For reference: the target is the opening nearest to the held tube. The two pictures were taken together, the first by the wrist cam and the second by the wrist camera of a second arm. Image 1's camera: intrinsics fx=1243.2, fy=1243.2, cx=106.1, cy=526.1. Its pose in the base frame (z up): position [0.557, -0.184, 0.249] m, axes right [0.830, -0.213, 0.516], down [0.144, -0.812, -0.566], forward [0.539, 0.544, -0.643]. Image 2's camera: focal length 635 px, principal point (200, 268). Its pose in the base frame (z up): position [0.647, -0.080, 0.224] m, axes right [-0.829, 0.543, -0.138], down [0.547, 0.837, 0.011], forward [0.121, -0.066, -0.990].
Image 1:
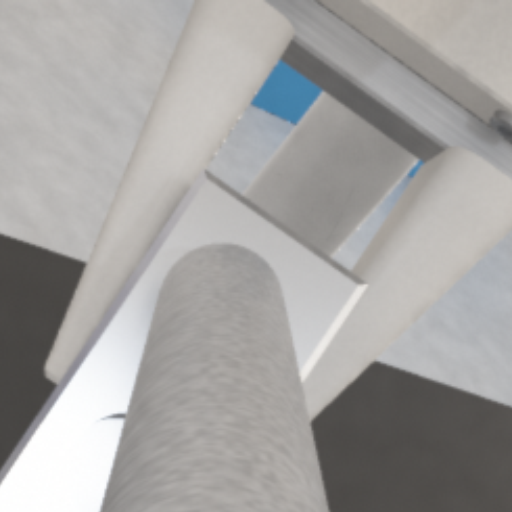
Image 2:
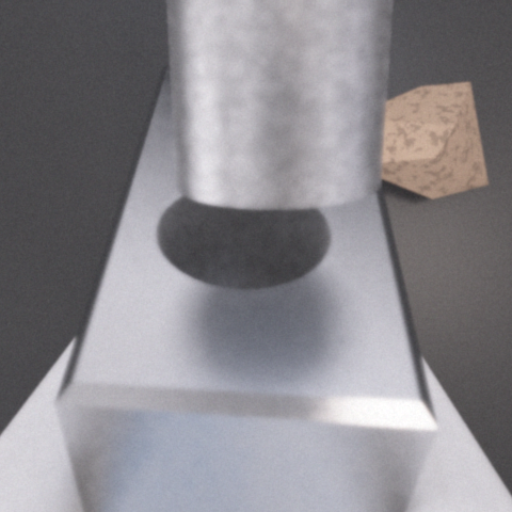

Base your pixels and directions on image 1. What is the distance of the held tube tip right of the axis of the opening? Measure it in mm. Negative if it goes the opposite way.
0.3
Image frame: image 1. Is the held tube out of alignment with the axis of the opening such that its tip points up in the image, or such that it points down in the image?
up
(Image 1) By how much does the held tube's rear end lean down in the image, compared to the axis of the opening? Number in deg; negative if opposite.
18
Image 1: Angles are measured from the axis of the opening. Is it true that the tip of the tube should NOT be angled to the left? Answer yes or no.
no
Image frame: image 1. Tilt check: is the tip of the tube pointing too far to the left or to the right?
right
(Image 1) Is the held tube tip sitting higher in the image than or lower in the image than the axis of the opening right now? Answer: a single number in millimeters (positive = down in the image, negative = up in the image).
-4.7
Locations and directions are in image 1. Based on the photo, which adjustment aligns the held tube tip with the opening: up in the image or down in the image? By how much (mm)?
4.7 mm down
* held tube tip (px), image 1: (220, 306)
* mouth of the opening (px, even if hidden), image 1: (208, 352)
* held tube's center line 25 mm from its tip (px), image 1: (218, 356)
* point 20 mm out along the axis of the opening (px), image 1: (235, 336)
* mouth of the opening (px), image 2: (243, 230)
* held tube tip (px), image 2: (276, 182)
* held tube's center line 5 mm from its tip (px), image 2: (277, 113)
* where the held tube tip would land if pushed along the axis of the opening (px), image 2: (270, 261)
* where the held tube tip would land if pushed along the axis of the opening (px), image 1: (211, 314)
